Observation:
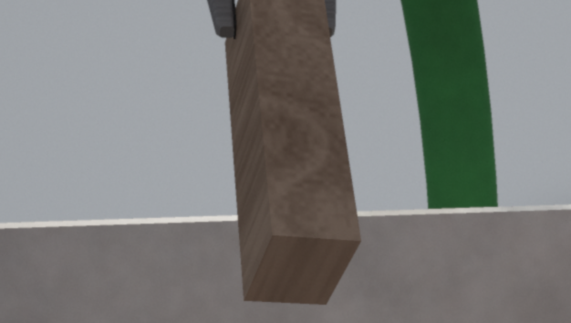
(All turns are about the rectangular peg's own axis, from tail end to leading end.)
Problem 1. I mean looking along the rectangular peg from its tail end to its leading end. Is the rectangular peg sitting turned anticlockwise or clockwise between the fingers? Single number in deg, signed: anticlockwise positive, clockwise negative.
9
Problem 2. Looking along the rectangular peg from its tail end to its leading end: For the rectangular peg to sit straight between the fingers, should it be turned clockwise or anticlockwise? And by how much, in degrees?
clockwise, 9 degrees
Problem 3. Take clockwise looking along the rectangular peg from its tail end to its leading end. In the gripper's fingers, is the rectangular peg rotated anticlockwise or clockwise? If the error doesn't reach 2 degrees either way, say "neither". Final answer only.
anticlockwise
